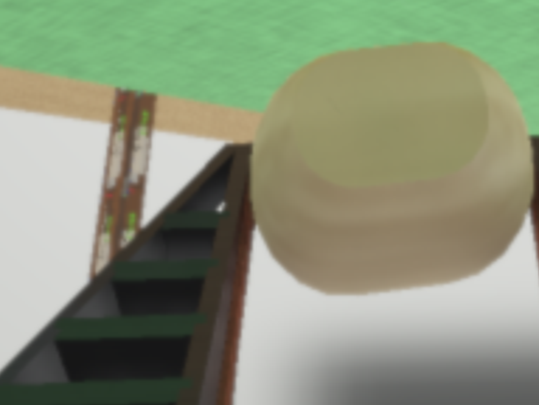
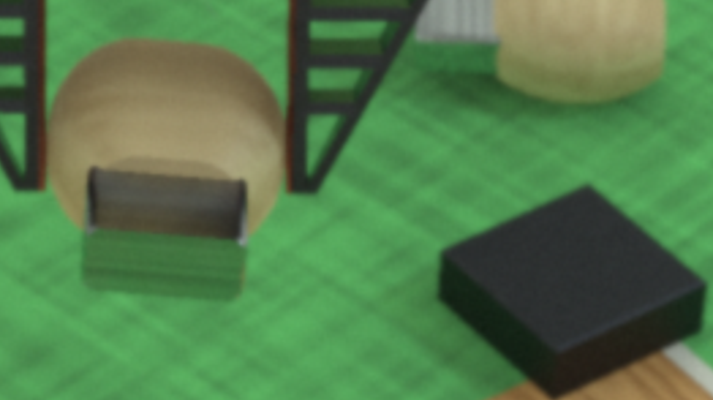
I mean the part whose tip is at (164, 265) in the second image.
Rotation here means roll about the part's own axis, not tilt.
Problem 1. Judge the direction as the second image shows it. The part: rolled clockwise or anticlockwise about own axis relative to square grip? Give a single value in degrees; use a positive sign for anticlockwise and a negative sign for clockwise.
-5.0
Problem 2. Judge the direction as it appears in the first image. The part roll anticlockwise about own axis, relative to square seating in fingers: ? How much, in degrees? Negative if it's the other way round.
+5.0
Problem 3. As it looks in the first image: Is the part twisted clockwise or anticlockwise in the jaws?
Anticlockwise
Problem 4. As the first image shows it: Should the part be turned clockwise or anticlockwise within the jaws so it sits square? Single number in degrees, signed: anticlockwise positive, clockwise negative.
-5.0
